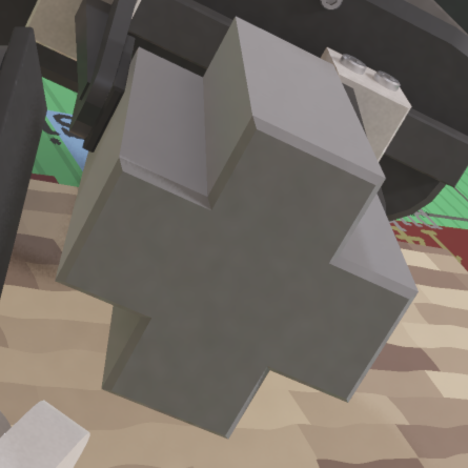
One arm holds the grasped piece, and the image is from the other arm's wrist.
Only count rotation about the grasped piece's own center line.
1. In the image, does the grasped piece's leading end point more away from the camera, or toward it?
Toward
